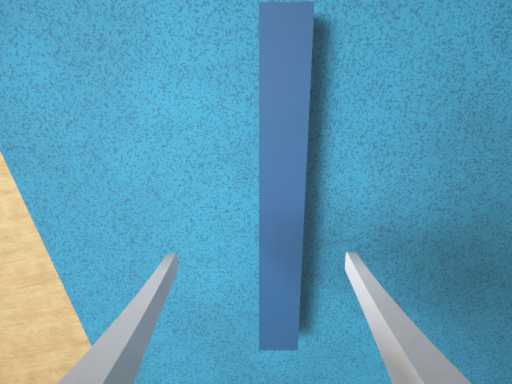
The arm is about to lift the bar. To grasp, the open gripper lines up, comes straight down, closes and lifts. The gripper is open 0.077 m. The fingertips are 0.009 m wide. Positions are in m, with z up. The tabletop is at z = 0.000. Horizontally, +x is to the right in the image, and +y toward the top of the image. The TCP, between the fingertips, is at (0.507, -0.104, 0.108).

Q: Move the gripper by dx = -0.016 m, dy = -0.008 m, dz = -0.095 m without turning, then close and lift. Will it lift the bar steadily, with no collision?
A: No.

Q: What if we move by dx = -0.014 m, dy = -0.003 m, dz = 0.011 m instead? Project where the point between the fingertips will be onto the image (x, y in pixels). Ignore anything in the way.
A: (228, 279)

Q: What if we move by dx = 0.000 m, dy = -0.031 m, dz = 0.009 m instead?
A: (261, 329)

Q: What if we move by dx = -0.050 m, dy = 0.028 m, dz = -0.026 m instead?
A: (162, 184)

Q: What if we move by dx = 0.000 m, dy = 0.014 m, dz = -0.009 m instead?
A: (261, 224)

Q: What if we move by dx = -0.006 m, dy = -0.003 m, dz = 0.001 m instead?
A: (247, 268)

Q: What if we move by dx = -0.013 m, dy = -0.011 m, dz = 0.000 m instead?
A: (233, 280)

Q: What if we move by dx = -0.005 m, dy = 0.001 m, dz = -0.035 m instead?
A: (252, 226)

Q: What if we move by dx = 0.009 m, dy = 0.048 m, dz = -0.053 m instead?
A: (276, 137)
